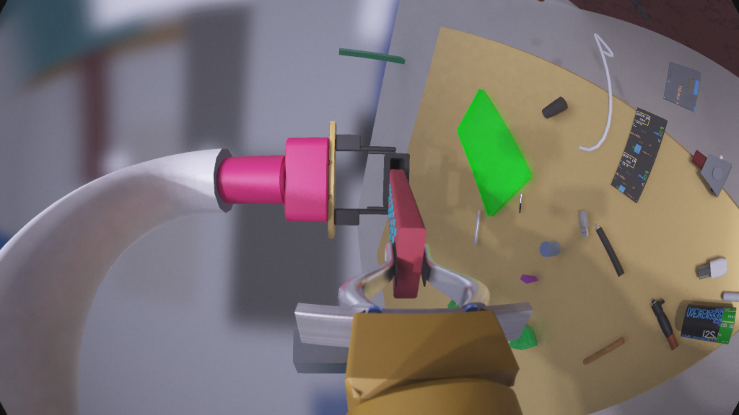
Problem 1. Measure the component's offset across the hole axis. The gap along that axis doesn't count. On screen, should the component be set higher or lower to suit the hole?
higher

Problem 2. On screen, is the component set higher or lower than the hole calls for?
lower

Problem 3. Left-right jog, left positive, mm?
-1.9 mm

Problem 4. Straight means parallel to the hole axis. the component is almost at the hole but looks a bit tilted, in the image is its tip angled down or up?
its tip is angled up.
